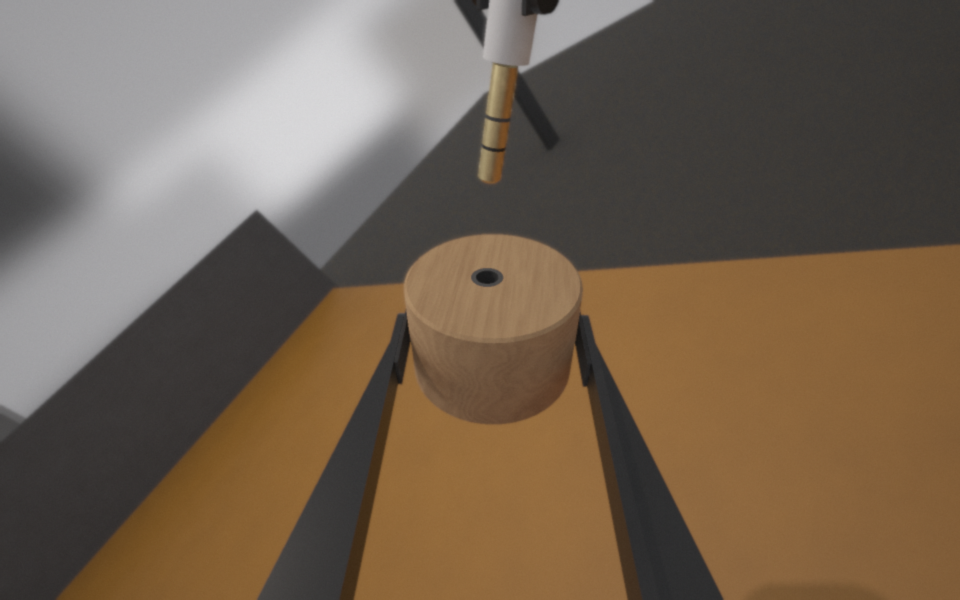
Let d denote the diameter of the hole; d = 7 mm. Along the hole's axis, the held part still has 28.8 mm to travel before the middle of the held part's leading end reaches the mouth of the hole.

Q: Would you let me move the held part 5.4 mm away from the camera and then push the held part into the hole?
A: Not yet. That move goes the wrong way. Swing the held part's tail end 8 degrees left and 3 degrees towards the camera, pivoting on its tip. Move the held part 5.4 mm towards the camera. Then push it straight in.
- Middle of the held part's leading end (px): [489, 180]
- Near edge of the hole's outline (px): [487, 284]
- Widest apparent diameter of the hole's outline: 23 px
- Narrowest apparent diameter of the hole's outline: 13 px
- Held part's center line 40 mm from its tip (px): [513, 11]
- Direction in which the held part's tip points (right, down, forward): [-0.13, 0.81, 0.58]
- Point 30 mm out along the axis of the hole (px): [487, 185]
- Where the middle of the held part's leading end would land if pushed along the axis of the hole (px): [488, 266]
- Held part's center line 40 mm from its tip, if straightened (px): [489, 11]
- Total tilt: 8 degrees
